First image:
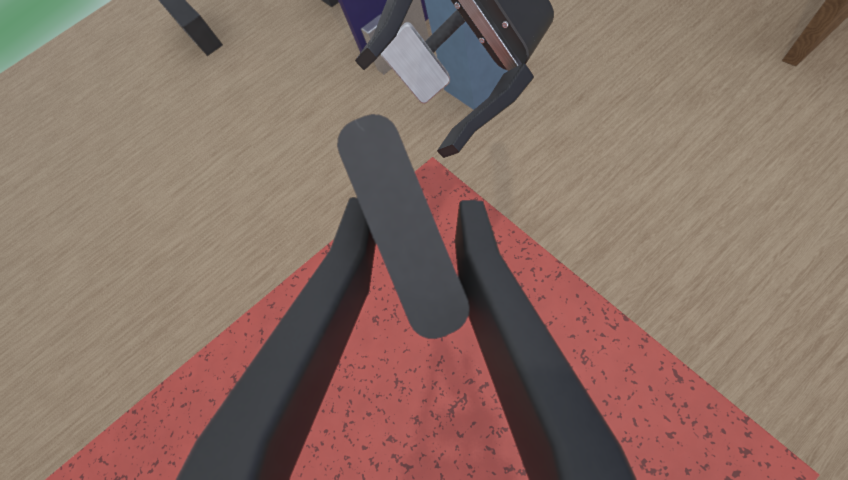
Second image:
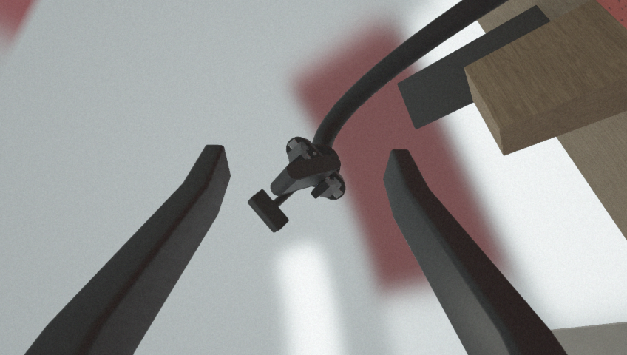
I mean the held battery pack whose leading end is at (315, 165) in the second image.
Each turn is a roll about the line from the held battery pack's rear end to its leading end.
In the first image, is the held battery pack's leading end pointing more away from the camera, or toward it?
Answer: Away
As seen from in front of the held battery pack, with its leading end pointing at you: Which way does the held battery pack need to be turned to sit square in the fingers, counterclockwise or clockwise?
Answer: Counterclockwise
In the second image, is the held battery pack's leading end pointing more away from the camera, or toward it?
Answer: Toward
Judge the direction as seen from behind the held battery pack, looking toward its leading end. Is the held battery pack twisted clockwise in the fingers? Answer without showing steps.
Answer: No
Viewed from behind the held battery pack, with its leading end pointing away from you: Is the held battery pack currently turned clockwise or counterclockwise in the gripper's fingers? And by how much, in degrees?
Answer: Counterclockwise, 24°
